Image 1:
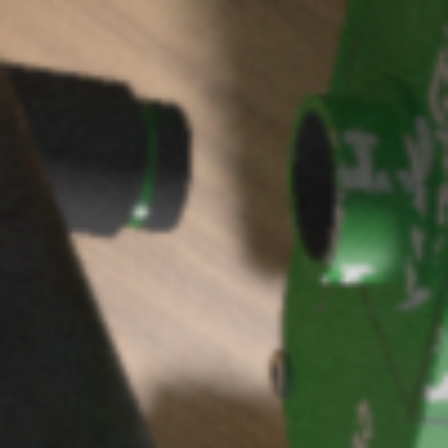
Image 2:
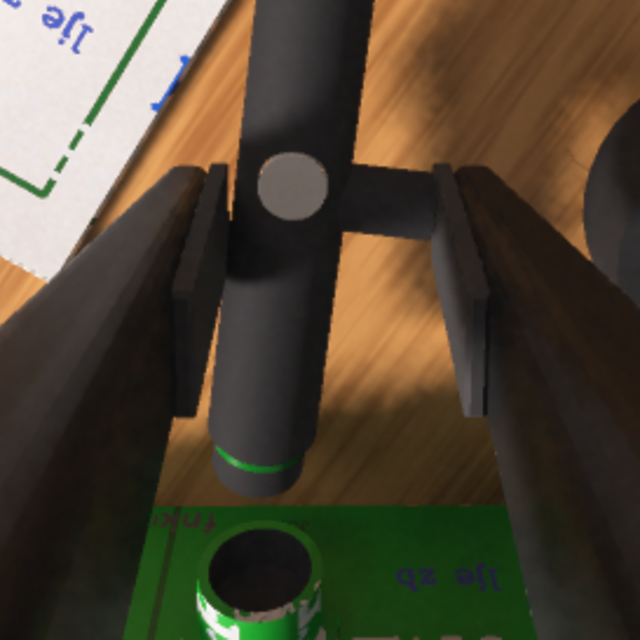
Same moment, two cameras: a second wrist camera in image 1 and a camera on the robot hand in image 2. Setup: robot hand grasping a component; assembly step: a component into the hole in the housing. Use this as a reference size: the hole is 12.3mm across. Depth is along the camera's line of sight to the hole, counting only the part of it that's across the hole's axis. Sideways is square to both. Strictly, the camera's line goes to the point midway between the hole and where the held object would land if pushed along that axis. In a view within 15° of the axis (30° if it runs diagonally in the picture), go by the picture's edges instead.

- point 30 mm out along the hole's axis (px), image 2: (257, 336)
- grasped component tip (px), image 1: (173, 167)
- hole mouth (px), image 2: (260, 568)
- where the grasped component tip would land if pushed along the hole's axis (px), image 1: (308, 175)
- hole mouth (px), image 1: (313, 184)
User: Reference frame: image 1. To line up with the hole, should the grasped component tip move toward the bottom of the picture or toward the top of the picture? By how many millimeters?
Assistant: down, 0.8 mm
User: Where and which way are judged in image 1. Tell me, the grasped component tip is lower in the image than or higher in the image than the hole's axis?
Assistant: higher
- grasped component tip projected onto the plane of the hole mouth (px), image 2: (258, 557)
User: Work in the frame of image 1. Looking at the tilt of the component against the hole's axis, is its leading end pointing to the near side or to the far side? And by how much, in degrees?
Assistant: far side, 5°
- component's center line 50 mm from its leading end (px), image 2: (307, 61)
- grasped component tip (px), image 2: (257, 465)
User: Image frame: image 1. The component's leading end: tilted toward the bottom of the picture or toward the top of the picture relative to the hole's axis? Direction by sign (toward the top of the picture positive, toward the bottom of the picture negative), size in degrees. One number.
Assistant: -5
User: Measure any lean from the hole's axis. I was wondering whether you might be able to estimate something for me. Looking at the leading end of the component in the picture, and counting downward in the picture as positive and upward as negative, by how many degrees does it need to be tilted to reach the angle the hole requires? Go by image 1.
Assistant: -5°
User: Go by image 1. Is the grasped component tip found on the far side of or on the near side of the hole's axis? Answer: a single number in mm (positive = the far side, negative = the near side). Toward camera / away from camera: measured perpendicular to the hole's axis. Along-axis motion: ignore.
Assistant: 1.4
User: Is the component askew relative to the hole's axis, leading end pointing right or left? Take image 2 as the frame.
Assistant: left
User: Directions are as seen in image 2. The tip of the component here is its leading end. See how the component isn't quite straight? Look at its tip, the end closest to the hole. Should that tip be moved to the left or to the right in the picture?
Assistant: Right
